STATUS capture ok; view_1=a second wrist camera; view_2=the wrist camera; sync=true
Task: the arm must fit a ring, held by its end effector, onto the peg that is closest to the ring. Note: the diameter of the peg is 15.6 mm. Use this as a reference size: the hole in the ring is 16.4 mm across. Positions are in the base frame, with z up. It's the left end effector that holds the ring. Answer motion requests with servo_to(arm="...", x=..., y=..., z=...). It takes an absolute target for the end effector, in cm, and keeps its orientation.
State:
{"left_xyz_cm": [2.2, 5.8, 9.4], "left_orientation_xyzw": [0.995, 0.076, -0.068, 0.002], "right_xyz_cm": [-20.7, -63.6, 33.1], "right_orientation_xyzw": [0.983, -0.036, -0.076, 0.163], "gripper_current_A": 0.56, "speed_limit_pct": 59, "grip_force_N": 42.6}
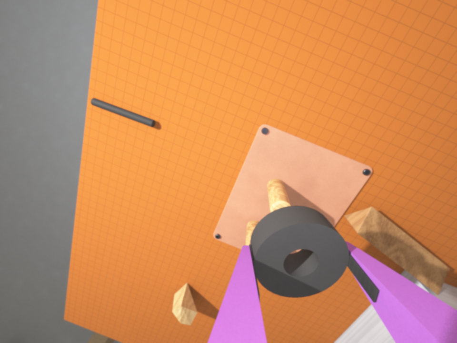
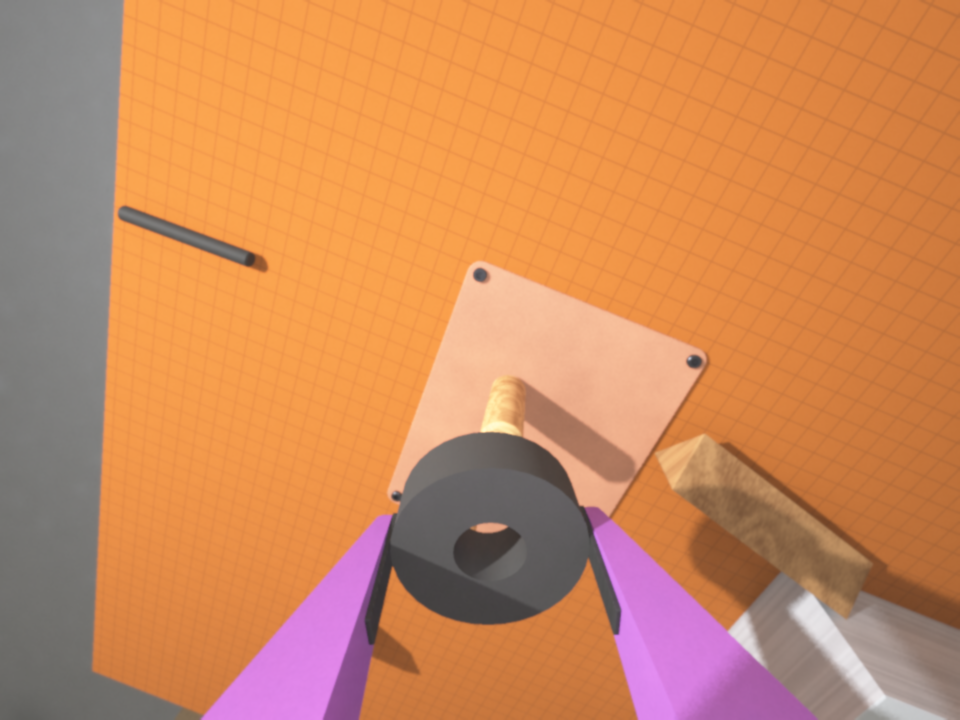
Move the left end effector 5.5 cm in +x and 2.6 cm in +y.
servo_to(arm="left", x=7.7, y=8.4, z=9.4)
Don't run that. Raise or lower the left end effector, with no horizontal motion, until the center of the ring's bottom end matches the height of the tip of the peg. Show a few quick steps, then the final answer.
Now at [2.2, 5.8, 9.4]
Move by [0.0, 0.0, -4.0]
x: 2.2 + 0.0 = 2.2
y: 5.8 + 0.0 = 5.8
z: 9.4 - 4.0 = 5.4
Final answer: servo_to(arm="left", x=2.2, y=5.8, z=5.4)
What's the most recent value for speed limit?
59%
